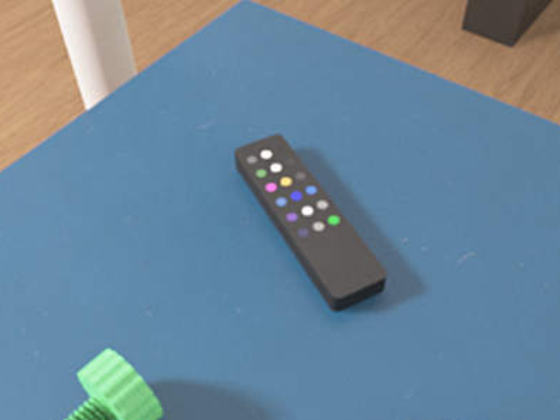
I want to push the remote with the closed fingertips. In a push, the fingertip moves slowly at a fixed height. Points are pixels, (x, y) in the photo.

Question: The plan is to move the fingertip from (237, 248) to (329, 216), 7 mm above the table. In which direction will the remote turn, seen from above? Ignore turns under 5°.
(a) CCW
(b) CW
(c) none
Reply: a
